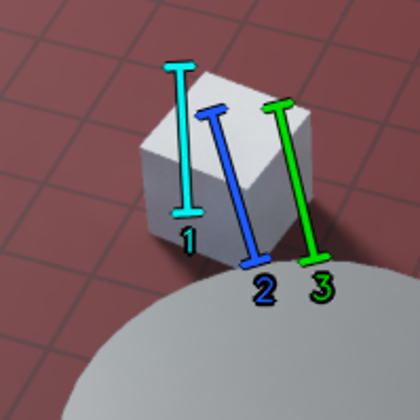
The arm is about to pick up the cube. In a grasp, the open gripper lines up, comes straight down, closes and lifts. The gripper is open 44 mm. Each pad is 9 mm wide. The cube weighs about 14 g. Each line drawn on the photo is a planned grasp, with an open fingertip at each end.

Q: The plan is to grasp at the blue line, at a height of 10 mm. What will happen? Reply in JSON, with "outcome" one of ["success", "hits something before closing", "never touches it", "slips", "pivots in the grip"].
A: {"outcome": "success"}
